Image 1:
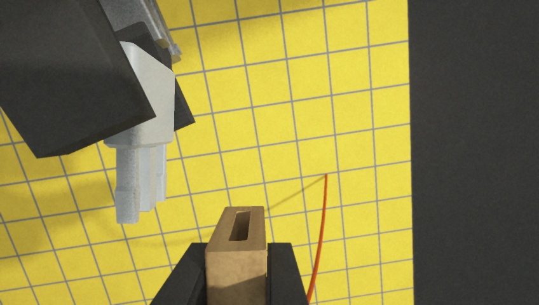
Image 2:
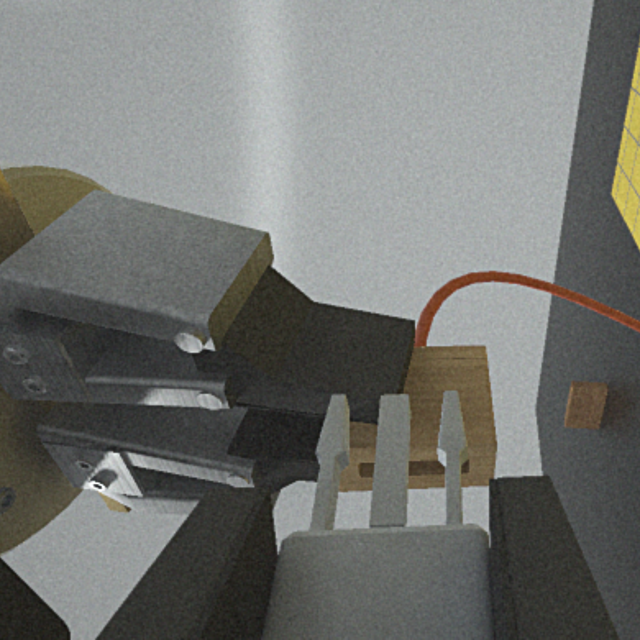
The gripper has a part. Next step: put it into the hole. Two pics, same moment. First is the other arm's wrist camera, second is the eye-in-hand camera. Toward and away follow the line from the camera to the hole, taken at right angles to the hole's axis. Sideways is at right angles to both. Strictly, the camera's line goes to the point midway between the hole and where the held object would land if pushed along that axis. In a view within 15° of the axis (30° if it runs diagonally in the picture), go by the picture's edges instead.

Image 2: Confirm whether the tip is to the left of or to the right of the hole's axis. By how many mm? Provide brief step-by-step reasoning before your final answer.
Tip at x=396, y=401, hole at x=414, y=468
Gap along the axis ≈ 5.6 mm
Pushed straight in, it lands at x=397, y=371
Its miss has a component of 20.0 px to the left
Scale that way ≈ 5.84 px/mm
Offset = 20.0 / 5.84 = 3.4 mm
Final answer: Left, 3.4 mm
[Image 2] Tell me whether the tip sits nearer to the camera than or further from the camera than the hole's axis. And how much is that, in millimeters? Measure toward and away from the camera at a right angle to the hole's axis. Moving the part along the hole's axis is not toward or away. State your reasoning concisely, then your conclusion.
Image 2: tip at x=396, y=401, hole at x=414, y=468
Image 1: tip at x=144, y=209, hole at x=241, y=223
Let g be the gap along the axis, d the offset away from image 2's camera, and s the offset to the right in image 2
s ≈ -3.4 mm
In image 2 it looks -9.2 mm out along the axis: 0.86 g + 0.51 d + 0.01 s = -9.2
In image 1 it looks -27.7 mm across the axis (right is positive): 0.99 d + 0.16 s = -27.7
Solving: g = 5.6 mm, d = -27.4 mm
Final answer: Nearer, 27.4 mm
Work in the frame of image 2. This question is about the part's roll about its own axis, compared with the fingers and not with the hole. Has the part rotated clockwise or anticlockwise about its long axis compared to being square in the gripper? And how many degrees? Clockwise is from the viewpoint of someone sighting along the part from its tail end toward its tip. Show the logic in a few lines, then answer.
Across its tip, its midline runs from x=333, y=403 to x=458, y=399
Square in the fingers, that would run from x=333, y=403 to x=458, y=399
So it's rolled about 0°
Final answer: 0°
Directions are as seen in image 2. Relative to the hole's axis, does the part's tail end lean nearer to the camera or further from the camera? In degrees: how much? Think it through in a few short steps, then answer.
Tip at x=396, y=401
20 mm back along its center line: x=387, y=546
If it were straight, that would be at x=388, y=540
The difference has a component of 5.7 px further from the camera
At about 3.92 px/mm, that's 5.7 / 3.92 = 1.5 mm
Its tail end leans asin(1.5 / 20) = 4° that way, so its tip points nearer to the camera
Final answer: Further, 4°
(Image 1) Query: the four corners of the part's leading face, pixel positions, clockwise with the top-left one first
x=115, y=223, x=152, y=199, x=166, y=199, x=135, y=224
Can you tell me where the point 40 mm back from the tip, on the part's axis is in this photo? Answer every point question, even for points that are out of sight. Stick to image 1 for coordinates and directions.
x=145, y=68
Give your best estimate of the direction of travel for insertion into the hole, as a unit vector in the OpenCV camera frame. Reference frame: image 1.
[0.01, 1.00, 0.09]
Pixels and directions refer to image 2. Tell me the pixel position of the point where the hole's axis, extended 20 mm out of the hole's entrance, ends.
x=411, y=585
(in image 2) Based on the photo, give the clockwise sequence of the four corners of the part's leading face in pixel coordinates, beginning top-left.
x=331, y=394, x=458, y=390, x=458, y=407, x=336, y=412
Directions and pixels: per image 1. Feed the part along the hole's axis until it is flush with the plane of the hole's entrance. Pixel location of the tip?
x=146, y=228
